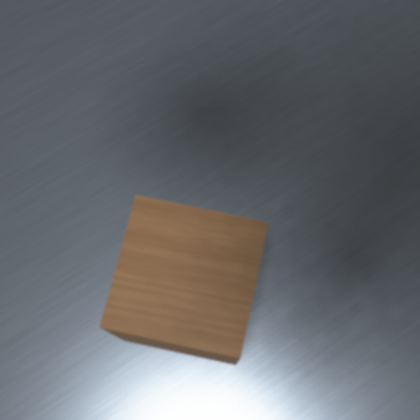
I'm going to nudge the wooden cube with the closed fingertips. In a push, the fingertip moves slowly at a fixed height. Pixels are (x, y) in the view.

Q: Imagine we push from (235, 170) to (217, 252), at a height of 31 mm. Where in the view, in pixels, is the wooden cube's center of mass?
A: (189, 286)

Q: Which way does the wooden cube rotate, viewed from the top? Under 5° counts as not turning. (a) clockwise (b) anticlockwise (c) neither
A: a
